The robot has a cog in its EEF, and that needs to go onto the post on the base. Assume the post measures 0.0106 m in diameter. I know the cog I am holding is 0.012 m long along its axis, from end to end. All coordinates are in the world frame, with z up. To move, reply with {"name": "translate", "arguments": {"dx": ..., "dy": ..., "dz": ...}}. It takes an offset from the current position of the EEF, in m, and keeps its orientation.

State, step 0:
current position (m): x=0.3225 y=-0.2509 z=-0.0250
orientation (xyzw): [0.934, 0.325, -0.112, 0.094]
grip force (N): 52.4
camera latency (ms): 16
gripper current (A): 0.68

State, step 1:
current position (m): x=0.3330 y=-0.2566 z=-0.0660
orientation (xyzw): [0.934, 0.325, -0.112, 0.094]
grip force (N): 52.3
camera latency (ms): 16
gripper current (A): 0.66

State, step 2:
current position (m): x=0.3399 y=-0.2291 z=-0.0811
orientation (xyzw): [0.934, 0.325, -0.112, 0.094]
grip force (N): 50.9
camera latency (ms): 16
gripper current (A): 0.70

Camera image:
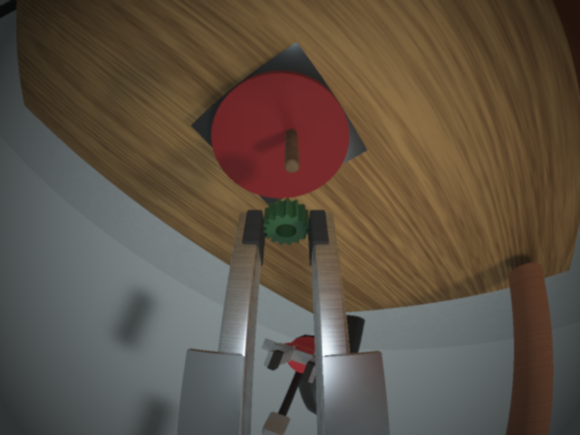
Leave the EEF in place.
{"name": "translate", "arguments": {"dx": 0.0000, "dy": 0.0000, "dz": 0.0000}}
